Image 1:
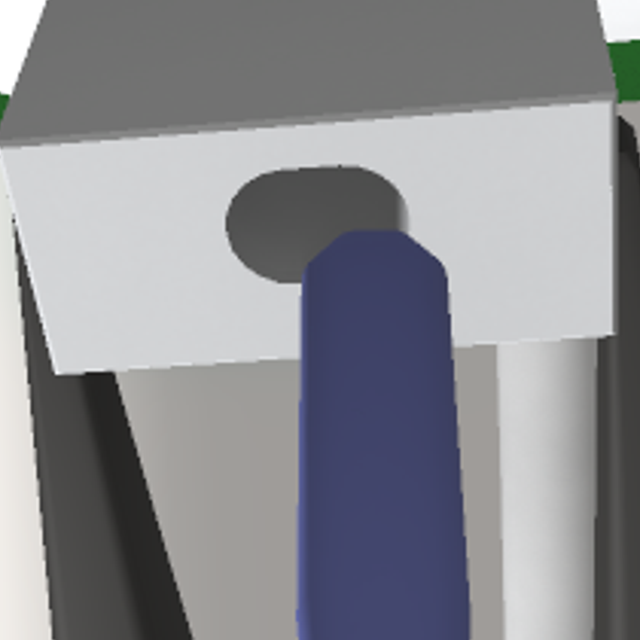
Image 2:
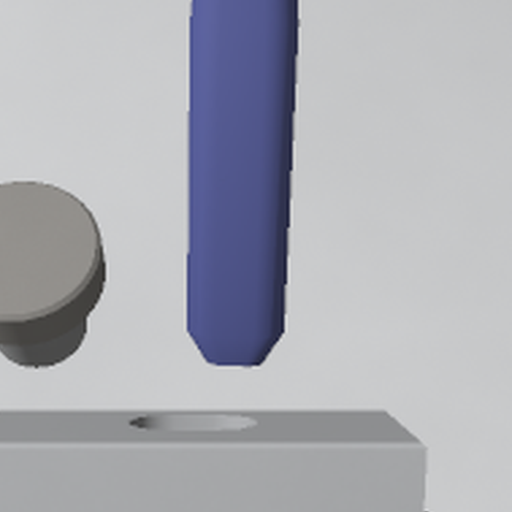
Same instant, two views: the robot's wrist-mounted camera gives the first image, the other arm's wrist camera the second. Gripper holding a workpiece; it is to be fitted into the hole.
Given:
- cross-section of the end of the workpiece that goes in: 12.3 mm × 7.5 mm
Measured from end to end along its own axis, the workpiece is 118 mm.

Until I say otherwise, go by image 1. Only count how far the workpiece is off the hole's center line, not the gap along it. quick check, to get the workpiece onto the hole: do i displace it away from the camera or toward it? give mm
away from the camera, 2.4 mm
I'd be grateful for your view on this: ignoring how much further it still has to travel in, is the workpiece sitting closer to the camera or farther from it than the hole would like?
closer
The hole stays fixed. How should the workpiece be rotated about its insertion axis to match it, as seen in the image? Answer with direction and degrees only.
counterclockwise 5 degrees
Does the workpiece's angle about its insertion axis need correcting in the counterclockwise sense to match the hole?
Yes.
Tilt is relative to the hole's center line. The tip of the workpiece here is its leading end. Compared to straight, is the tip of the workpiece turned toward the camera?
Yes
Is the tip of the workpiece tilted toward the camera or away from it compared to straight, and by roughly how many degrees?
Toward the camera, 9°
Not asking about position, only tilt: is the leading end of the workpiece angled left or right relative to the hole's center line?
Left
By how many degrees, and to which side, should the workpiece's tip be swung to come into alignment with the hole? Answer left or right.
2 degrees, right
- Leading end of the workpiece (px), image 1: (373, 250)
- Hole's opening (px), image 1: (317, 226)
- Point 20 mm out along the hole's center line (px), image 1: (309, 354)
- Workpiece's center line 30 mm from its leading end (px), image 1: (381, 519)
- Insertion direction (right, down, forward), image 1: [0.00, -0.65, 0.76]
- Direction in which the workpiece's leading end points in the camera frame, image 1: [-0.03, -0.76, 0.65]
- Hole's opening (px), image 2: (193, 422)
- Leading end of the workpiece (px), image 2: (234, 361)
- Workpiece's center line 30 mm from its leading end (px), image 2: (241, 109)
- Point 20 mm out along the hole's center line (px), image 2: (193, 261)
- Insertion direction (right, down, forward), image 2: [0.00, 0.97, 0.24]
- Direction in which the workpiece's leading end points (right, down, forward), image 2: [-0.01, 0.92, 0.39]
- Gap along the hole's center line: 7.6 mm
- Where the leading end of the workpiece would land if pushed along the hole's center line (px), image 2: (233, 419)
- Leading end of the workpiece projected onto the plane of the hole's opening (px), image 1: (374, 205)
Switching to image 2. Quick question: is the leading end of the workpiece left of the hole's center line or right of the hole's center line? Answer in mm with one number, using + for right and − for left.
5.2
